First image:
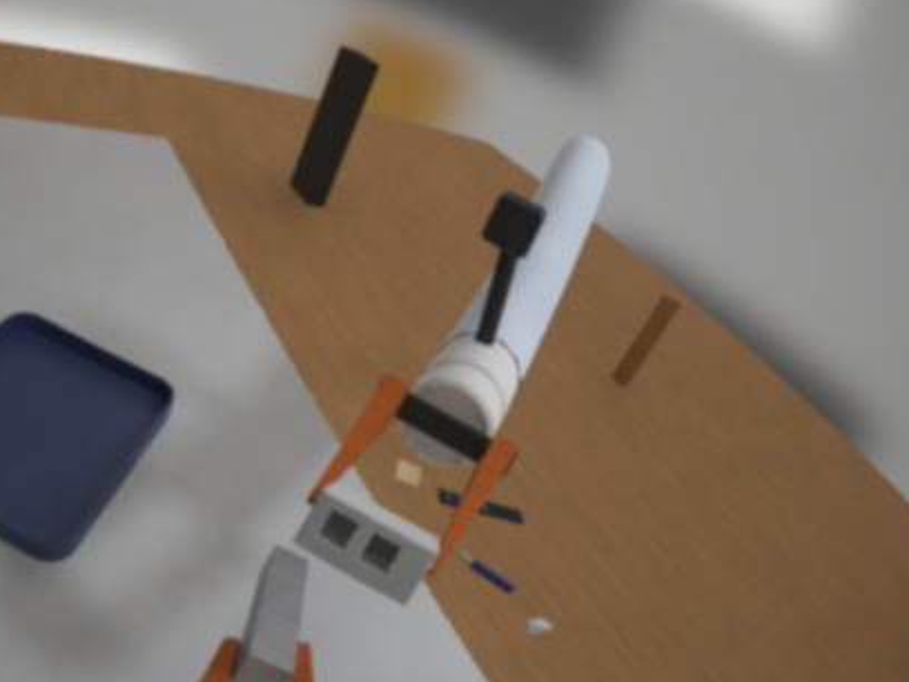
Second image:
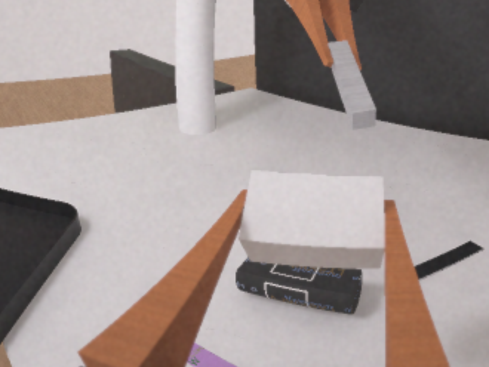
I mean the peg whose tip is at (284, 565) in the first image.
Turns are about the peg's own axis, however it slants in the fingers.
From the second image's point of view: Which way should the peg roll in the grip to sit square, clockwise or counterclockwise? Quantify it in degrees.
clockwise, 27°

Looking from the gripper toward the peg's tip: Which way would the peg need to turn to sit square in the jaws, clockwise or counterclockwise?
counterclockwise

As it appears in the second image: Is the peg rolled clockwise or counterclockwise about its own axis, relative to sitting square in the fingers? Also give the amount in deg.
counterclockwise, 27°
